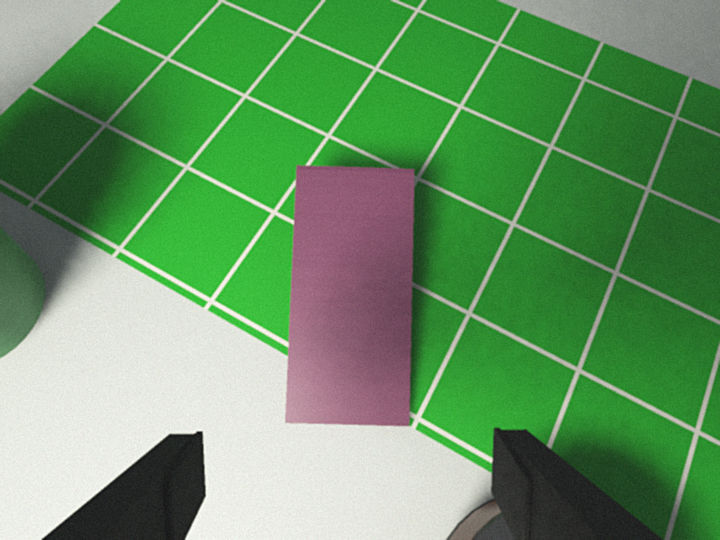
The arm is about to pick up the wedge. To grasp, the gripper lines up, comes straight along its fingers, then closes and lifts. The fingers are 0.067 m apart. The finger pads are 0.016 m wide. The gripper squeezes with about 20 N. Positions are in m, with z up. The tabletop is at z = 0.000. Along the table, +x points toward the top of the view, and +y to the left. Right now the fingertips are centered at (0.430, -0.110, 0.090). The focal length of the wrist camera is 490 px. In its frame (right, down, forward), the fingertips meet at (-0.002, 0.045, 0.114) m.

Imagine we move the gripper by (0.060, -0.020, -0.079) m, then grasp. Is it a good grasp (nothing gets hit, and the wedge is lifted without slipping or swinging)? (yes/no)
no
